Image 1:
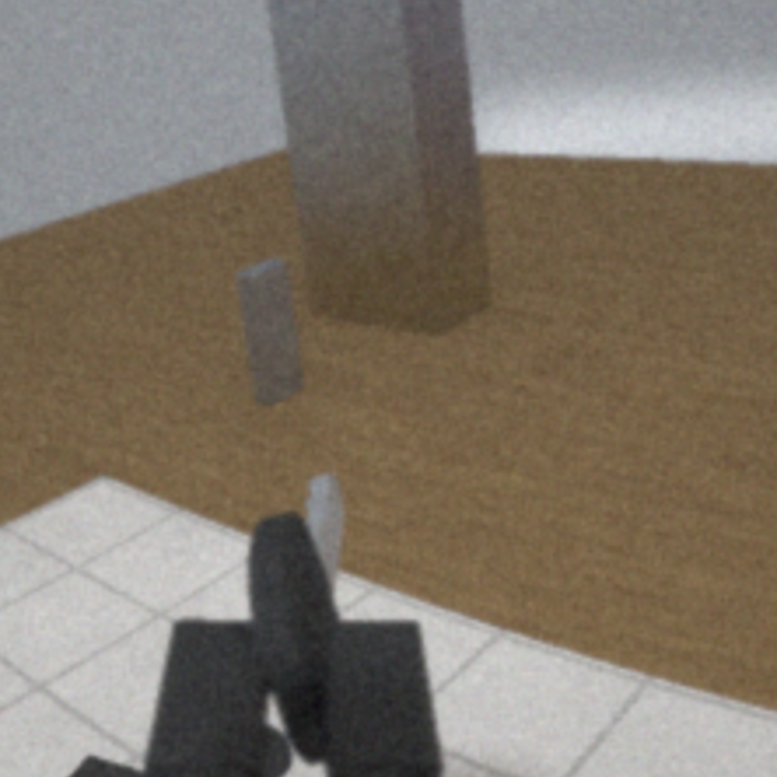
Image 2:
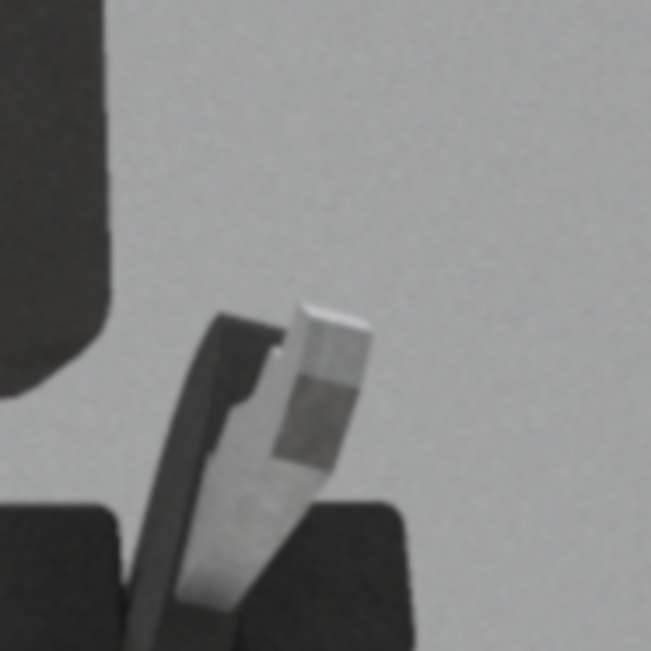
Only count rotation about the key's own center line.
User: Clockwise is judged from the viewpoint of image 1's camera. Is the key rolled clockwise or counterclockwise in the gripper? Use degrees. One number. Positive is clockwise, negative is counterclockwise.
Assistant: -16.2
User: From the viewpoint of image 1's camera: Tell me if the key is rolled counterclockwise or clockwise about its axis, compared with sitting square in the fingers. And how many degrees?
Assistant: Counterclockwise, 16.2 deg
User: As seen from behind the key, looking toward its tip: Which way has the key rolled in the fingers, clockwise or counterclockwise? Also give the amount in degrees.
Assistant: Counterclockwise, 16.2 deg
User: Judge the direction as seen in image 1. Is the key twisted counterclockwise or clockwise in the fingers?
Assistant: Counterclockwise
